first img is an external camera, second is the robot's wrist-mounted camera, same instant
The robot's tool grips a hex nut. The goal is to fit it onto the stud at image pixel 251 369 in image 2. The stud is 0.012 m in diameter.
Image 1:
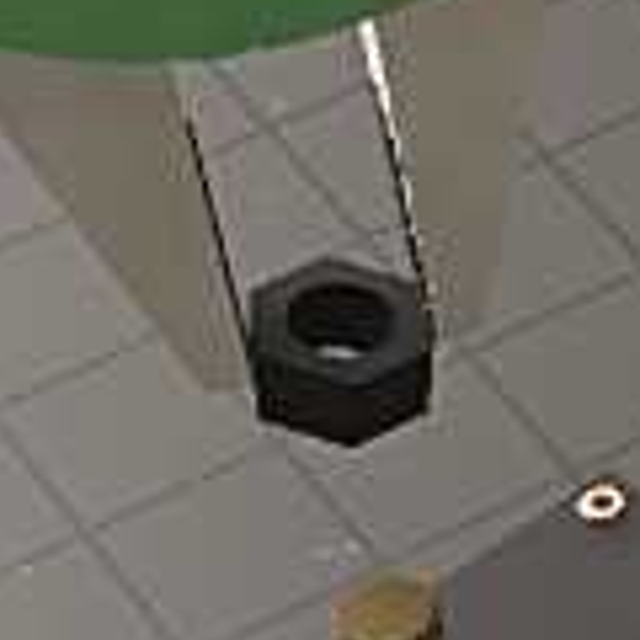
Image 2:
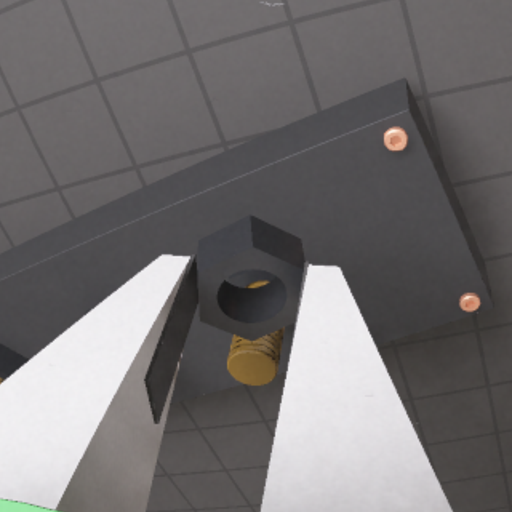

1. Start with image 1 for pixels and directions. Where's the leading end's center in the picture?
(338, 386)
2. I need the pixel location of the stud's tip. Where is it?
(384, 612)
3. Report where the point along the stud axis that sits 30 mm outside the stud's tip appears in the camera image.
(340, 420)
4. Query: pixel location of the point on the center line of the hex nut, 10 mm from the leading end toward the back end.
(341, 320)
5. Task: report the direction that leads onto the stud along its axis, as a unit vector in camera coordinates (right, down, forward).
[0.01, 0.66, 0.75]
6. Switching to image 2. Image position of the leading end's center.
(249, 262)
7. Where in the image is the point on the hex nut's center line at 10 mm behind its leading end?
(252, 296)
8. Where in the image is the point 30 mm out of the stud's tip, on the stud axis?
(231, 477)
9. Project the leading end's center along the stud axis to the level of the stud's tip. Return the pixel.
(252, 250)
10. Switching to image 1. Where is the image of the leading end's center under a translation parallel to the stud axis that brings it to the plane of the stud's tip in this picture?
(343, 410)
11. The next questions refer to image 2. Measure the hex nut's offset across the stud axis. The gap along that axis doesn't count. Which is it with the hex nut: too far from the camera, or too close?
Too close to the camera, 33.0 mm.
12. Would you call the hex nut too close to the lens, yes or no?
Yes
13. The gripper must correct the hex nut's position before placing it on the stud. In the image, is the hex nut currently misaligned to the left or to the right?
To the left
